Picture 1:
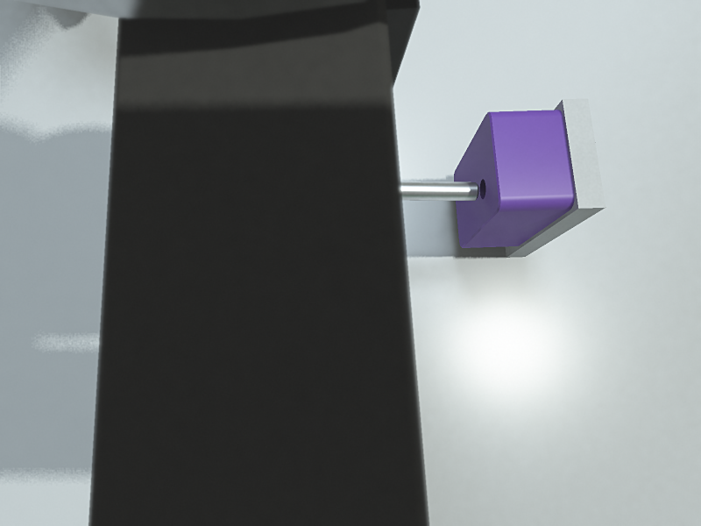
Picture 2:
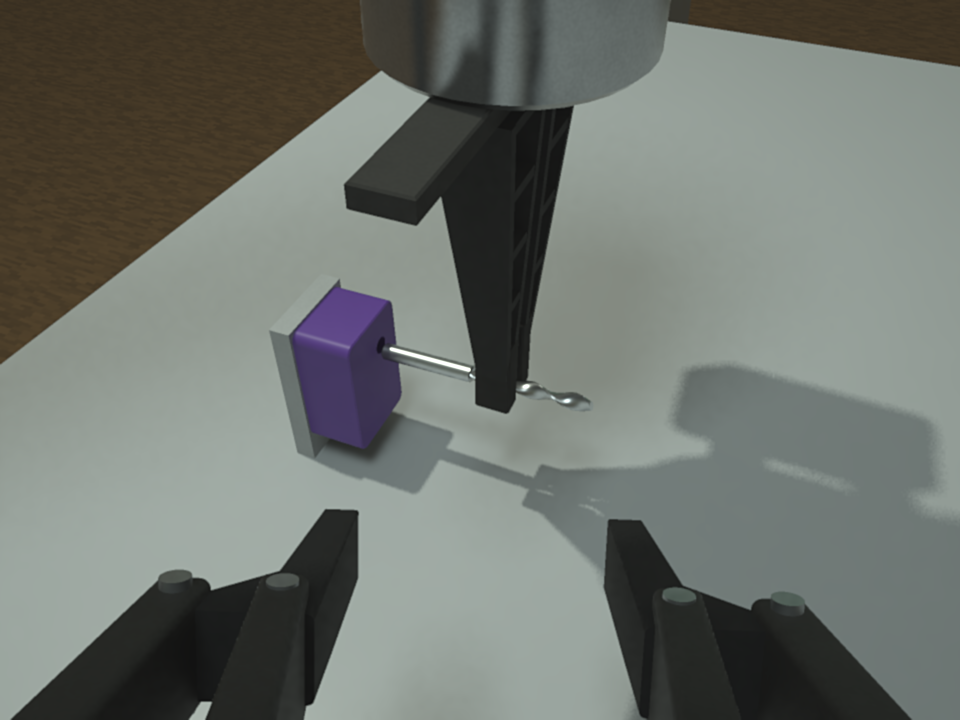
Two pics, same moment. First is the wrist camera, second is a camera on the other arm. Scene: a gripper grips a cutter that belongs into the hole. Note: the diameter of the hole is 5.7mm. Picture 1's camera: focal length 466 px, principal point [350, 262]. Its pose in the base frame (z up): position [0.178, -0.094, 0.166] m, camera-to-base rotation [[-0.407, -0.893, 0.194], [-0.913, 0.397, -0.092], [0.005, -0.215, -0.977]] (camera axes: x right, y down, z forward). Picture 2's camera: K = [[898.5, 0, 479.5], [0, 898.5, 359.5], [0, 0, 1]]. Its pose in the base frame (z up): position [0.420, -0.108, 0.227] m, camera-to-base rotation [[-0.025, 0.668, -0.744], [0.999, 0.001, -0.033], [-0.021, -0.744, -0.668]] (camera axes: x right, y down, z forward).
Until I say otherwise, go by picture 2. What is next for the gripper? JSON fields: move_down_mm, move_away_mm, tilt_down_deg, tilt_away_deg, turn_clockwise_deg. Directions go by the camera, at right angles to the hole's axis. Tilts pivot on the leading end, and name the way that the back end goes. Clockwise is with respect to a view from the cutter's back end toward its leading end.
{"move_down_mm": -1.4, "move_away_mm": -1.3, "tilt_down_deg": 1, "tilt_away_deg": 3, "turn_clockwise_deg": 0}
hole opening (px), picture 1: [482, 189]
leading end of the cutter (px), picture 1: [476, 191]
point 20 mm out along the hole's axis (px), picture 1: [412, 191]
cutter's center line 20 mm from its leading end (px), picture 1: [407, 191]
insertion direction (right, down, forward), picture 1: [1.00, -0.03, 0.01]
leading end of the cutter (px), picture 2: [384, 350]
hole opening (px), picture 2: [380, 345]
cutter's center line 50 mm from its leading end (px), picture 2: [531, 389]
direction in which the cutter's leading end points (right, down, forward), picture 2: [-0.91, -0.24, 0.35]
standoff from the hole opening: 1.3 mm
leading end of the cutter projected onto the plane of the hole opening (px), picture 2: [381, 349]
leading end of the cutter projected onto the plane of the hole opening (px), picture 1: [480, 191]
